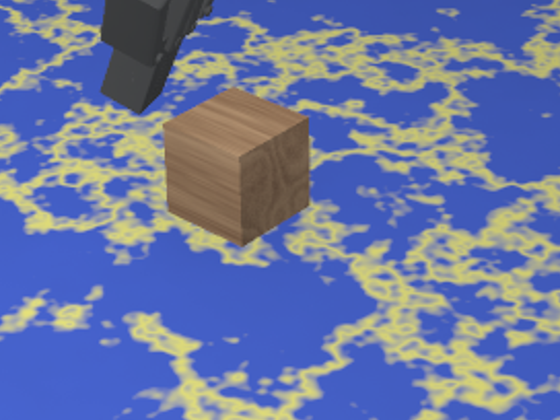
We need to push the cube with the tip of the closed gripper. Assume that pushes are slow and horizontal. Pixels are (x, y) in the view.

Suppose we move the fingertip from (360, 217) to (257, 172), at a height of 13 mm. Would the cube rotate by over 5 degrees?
Yes
